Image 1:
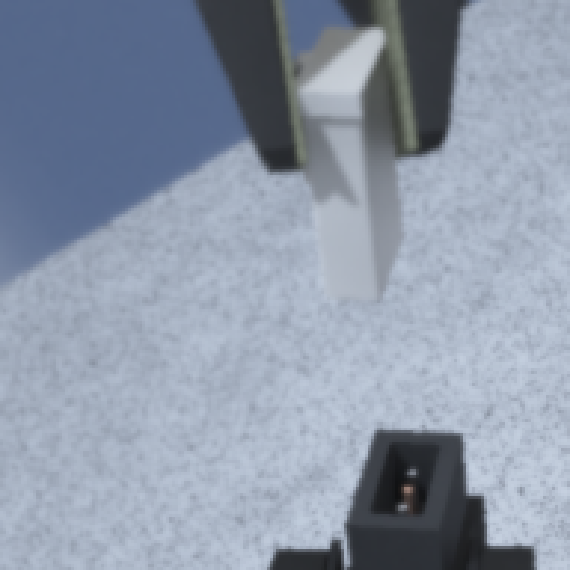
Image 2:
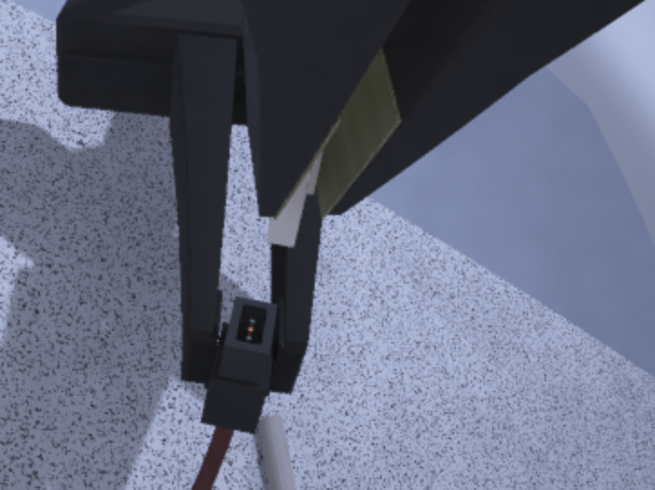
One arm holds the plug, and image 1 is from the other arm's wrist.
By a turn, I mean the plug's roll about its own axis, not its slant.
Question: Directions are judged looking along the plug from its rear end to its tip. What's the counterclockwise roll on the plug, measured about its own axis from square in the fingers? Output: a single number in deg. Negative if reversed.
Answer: -19
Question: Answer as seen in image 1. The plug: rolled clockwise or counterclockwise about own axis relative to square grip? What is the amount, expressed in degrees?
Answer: Clockwise, 19°
